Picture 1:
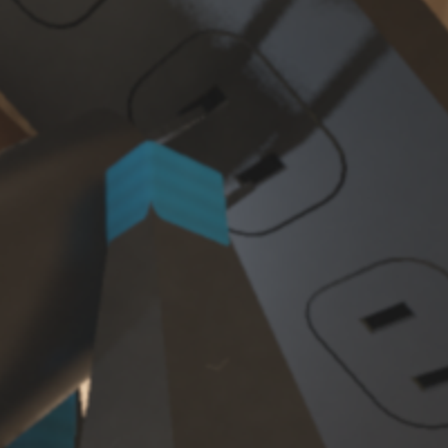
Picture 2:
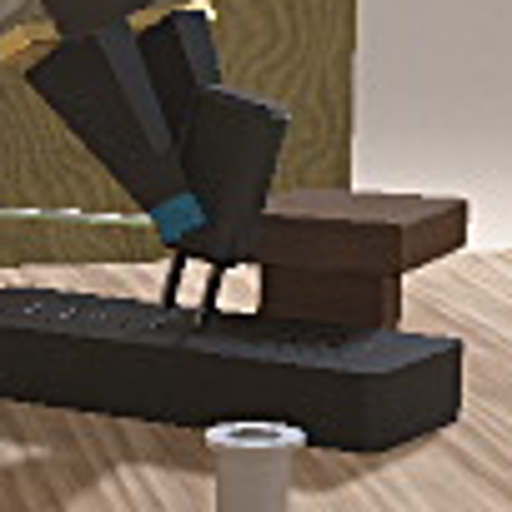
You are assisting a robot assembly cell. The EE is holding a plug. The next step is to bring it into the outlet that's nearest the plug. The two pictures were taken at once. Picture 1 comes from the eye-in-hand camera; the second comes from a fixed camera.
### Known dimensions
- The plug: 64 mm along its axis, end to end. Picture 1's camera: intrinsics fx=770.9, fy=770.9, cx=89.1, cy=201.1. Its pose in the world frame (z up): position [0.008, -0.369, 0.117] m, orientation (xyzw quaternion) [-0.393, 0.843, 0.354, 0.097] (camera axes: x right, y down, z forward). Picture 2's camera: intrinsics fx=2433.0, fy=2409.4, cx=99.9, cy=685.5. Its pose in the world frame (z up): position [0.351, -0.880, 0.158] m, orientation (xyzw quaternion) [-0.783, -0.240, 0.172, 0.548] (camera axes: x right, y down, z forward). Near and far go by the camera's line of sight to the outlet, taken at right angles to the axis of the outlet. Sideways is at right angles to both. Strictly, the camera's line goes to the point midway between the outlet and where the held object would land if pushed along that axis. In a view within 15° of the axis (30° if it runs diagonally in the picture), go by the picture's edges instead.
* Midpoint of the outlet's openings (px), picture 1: (231, 140)
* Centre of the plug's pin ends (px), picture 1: (215, 155)
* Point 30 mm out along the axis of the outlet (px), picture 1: (151, 260)
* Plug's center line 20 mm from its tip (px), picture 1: (130, 208)
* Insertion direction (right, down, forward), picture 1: [0.44, -0.52, 0.73]
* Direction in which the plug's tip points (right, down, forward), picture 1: [0.65, -0.37, 0.66]
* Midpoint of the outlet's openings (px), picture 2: (178, 326)
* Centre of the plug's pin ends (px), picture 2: (183, 317)
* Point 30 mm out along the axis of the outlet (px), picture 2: (179, 219)
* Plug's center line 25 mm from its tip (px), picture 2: (206, 232)
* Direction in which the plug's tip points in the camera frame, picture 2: [-0.25, 0.89, 0.38]
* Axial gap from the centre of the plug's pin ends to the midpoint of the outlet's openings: 2.0 mm
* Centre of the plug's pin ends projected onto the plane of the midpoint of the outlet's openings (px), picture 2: (183, 324)
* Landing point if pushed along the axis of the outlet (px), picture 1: (219, 149)
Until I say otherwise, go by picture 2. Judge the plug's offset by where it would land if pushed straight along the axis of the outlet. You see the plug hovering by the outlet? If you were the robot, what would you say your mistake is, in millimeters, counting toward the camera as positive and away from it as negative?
-2.2 mm
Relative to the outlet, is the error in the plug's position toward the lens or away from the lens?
Away from the lens
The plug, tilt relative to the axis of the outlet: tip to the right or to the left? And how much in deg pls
Left, 15°
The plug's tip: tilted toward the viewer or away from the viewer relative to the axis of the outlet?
Away
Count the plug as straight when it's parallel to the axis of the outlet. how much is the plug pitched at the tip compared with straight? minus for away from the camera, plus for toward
-3°
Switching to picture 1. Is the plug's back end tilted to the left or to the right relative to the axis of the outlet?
Left
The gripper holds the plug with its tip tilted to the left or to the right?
The tip is tilted to the right.
